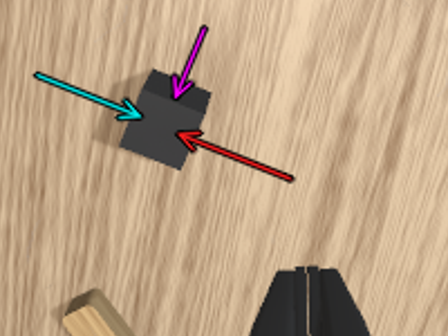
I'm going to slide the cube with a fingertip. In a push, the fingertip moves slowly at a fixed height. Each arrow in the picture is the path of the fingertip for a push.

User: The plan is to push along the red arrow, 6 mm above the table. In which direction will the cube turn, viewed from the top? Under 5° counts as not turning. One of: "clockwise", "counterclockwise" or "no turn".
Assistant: clockwise
